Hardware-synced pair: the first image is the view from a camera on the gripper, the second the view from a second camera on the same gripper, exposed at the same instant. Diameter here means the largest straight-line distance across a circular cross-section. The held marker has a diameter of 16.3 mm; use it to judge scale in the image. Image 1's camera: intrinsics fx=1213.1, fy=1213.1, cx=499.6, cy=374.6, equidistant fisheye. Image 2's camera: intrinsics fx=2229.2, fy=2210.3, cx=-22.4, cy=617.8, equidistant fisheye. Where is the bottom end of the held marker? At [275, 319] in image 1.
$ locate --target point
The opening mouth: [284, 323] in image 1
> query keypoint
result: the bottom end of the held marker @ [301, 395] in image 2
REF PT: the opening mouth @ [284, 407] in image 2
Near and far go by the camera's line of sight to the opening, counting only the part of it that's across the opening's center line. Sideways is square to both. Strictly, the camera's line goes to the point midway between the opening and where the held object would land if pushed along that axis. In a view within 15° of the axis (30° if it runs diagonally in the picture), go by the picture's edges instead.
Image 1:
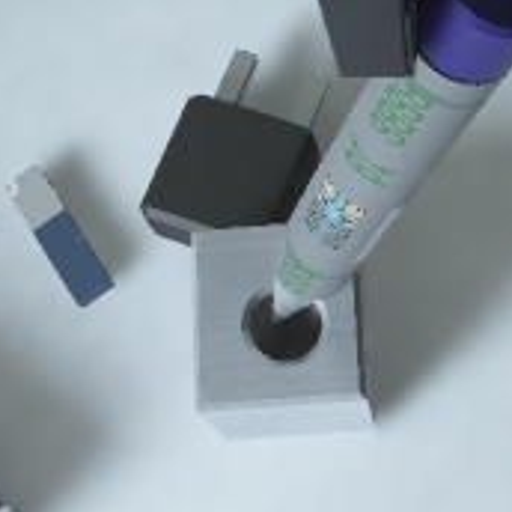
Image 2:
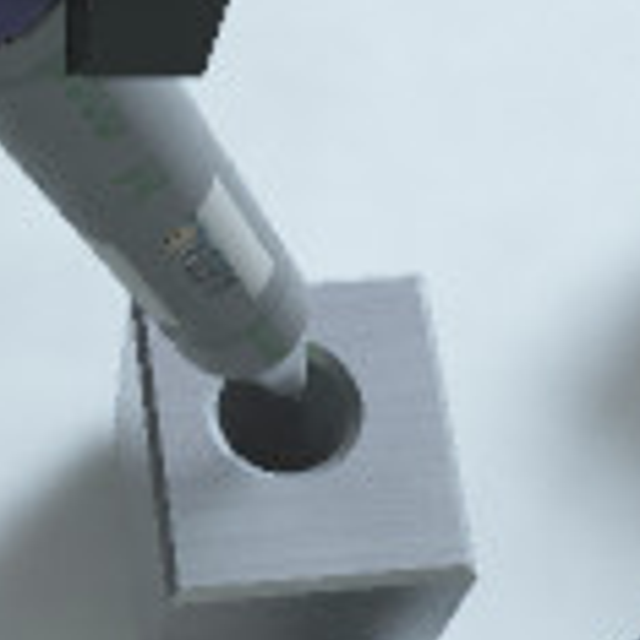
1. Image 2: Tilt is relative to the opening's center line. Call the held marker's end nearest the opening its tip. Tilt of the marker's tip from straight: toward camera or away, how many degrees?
Away, 12°
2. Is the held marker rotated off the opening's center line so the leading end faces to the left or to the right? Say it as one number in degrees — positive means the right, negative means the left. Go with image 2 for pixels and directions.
16
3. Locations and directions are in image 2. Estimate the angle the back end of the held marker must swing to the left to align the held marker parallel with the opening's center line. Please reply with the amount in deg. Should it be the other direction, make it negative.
-16
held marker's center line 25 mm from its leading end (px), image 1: [300, 279]
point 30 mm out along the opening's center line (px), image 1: [267, 288]
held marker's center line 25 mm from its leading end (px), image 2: [257, 335]
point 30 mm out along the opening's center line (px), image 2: [315, 306]
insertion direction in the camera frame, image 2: [0.01, 0.30, 0.95]
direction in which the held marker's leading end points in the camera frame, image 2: [0.33, 0.18, 0.92]
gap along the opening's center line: 4.0 mm
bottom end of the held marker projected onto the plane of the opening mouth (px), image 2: [297, 408]
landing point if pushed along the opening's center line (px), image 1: [277, 323]
